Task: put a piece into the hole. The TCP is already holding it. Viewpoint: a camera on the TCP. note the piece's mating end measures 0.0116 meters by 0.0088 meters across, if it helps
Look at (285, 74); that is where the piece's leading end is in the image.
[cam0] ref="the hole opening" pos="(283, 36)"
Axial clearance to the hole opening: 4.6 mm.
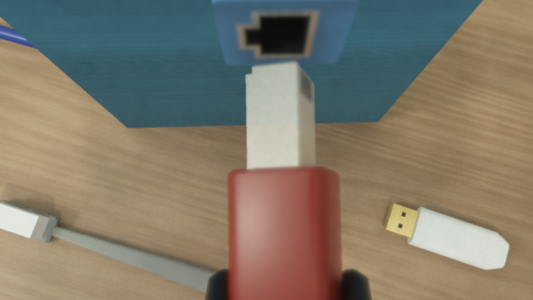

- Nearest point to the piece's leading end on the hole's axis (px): (284, 66)
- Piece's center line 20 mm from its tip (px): (287, 204)
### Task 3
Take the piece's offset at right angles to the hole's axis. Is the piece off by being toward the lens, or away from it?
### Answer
Away from the lens, 3 mm.
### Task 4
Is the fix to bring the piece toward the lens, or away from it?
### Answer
Toward the lens, 3 mm.
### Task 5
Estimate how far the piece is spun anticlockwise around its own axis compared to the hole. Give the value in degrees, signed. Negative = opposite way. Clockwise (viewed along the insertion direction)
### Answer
18.2
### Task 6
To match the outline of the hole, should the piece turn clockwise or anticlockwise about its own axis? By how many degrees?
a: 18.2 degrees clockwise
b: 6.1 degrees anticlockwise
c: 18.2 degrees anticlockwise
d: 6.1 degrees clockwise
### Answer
a
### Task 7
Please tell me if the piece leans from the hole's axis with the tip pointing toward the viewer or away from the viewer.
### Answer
Toward
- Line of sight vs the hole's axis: 63.0 degrees
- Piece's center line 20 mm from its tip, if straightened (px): (290, 203)
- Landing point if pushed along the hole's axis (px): (283, 46)
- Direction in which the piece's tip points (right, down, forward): [-0.02, -1.00, 0.04]
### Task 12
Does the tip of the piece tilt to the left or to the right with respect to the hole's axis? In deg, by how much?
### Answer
1.1 degrees right
